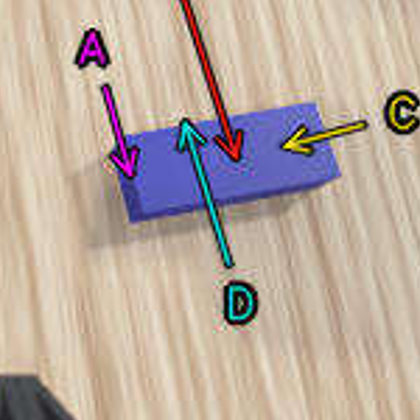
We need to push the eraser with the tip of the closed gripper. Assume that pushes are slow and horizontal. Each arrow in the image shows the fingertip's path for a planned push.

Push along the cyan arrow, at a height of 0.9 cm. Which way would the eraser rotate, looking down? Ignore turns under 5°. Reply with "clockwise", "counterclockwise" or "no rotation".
clockwise
